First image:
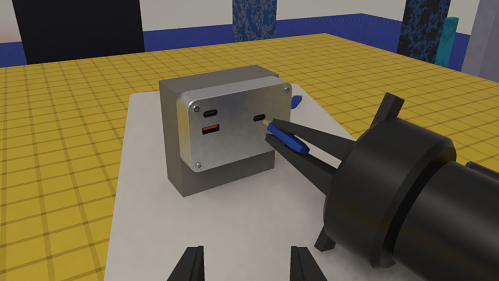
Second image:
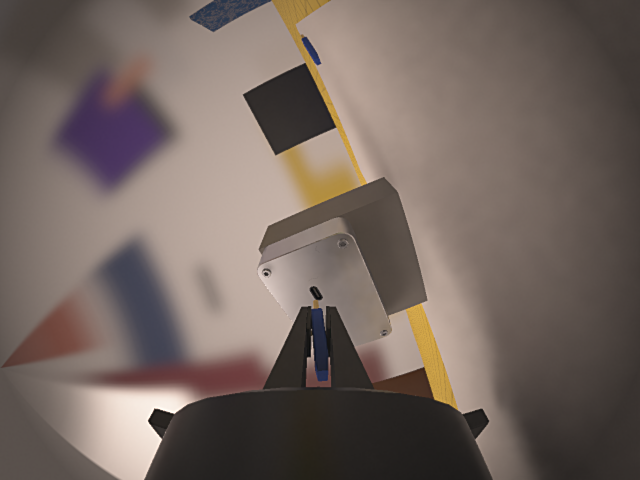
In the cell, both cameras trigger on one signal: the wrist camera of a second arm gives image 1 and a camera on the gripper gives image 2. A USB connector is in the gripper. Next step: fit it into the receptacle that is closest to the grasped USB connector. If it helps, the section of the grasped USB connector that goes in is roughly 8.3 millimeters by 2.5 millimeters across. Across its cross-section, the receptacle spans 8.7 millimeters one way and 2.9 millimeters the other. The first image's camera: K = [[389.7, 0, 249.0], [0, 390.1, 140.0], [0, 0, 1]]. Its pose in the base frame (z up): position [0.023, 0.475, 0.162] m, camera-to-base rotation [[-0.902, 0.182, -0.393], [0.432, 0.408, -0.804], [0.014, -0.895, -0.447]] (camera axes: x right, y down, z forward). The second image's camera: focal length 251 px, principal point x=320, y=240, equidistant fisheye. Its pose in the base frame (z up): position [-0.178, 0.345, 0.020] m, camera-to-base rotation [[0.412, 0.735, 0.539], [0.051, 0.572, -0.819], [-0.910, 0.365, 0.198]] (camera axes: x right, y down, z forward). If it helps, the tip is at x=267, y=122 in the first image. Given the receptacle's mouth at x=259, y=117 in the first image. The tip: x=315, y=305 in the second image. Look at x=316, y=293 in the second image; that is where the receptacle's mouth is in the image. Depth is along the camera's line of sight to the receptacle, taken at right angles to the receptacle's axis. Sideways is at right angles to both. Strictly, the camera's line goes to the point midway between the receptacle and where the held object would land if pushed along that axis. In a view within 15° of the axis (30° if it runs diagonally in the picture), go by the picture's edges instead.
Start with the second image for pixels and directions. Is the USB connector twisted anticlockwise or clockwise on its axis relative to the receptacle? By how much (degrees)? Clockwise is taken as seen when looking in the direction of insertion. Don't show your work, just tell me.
Clockwise, 25°
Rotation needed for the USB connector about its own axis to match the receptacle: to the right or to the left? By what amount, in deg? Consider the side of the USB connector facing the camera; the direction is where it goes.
Left, 25°
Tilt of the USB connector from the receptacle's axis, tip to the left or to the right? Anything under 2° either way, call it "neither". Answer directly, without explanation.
Left
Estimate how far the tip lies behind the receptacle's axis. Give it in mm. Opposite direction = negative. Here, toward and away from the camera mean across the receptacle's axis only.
0
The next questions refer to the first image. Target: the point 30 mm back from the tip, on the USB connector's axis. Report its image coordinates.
x=294, y=143
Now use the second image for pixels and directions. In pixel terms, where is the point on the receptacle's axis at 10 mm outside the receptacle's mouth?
x=315, y=307
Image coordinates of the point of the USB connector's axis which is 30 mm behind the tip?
x=320, y=355
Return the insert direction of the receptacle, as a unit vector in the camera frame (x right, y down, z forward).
[0.00, -0.48, 0.88]
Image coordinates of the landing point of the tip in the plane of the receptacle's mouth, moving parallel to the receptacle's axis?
x=315, y=293
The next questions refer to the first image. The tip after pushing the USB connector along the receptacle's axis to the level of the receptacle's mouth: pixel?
x=259, y=117
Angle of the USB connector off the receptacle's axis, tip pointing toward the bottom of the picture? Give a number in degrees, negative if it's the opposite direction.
-4
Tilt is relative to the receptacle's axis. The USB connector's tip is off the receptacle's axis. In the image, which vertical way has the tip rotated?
Up
